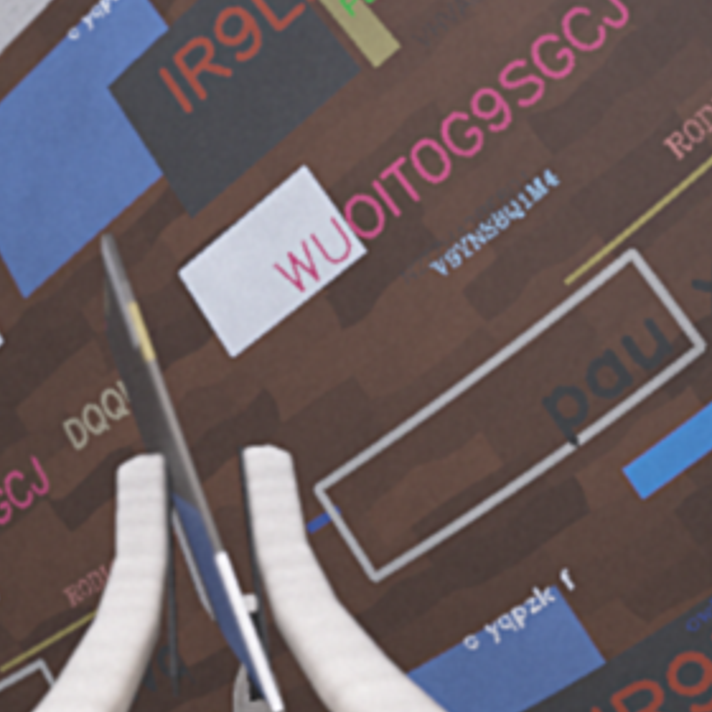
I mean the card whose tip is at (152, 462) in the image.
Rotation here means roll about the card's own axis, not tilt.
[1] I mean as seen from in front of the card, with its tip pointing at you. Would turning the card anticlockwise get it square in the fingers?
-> yes
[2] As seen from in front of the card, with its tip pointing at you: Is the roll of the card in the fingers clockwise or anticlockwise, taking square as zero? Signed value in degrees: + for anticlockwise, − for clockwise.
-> -15
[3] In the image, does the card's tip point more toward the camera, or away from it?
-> away
